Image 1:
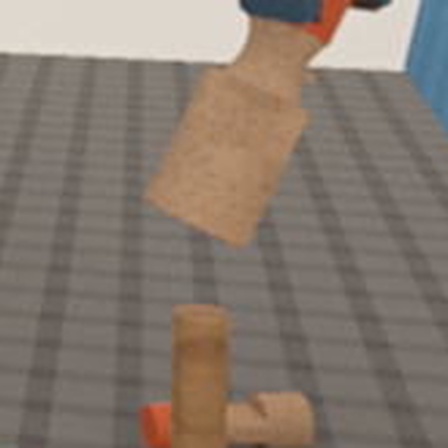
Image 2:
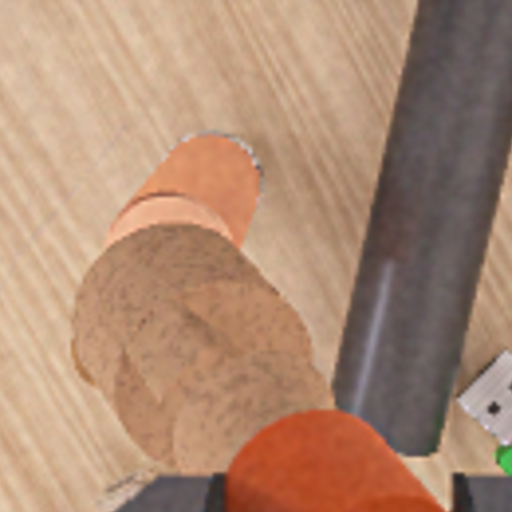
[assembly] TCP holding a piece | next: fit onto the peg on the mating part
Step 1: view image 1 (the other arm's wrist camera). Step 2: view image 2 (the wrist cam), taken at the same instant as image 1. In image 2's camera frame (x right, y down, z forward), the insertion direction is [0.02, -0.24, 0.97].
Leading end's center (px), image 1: [194, 222]
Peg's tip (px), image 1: [202, 312]
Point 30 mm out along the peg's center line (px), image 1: [208, 129]
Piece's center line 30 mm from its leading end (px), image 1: [273, 58]
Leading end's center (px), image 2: [165, 312]
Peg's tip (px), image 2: [114, 349]
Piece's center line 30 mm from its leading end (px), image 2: [279, 460]
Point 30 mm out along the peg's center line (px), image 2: [70, 427]
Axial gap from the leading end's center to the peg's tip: 12.2 mm
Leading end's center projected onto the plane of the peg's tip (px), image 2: [177, 287]
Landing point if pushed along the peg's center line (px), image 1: [192, 294]
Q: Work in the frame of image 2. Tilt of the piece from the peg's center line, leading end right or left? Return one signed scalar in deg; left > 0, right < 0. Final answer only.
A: 22
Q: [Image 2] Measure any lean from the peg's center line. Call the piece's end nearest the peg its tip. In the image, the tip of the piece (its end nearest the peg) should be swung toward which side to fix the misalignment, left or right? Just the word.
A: right
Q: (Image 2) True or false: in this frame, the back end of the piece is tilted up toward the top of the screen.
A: False
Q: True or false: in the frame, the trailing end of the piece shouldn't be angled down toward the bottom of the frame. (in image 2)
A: True
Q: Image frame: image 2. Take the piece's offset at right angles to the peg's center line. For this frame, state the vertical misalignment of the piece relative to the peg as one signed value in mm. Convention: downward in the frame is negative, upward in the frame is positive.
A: +6.2 mm
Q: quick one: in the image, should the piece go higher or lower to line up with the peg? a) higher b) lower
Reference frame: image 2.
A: b
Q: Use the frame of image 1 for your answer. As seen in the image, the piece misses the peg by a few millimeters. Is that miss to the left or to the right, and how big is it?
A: To the left, 1.7 mm
